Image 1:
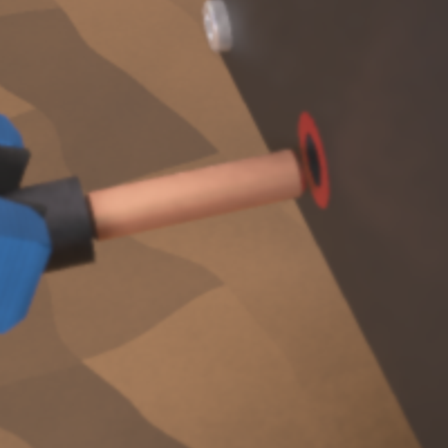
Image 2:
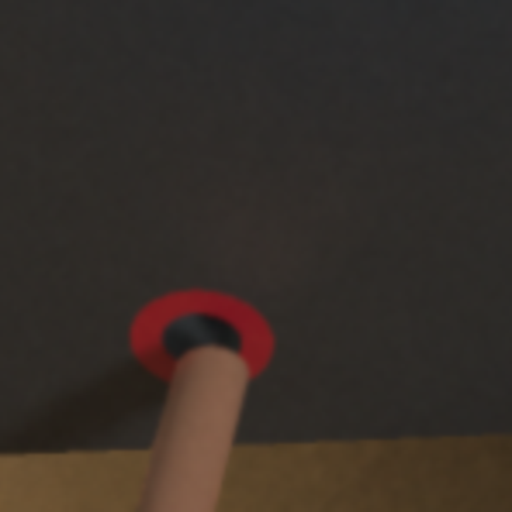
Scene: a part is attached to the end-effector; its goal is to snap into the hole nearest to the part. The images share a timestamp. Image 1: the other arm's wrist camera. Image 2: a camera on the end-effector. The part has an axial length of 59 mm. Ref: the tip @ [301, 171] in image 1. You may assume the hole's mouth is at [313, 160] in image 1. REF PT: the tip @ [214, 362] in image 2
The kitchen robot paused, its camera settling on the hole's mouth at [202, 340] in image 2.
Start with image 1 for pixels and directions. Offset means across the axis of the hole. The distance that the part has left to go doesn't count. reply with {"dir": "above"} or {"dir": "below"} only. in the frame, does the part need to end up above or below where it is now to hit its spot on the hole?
{"dir": "above"}
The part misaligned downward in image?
Yes
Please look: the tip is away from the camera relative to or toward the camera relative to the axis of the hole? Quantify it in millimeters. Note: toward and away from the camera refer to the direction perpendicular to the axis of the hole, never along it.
toward, 0.7 mm
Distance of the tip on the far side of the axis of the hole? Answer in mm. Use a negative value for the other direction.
-0.7
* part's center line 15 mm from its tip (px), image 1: [122, 210]
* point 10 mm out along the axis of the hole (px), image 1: [196, 183]
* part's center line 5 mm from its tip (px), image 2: [193, 441]
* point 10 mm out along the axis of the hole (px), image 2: [157, 498]
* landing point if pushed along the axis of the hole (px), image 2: [220, 341]
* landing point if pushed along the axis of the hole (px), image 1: [317, 168]
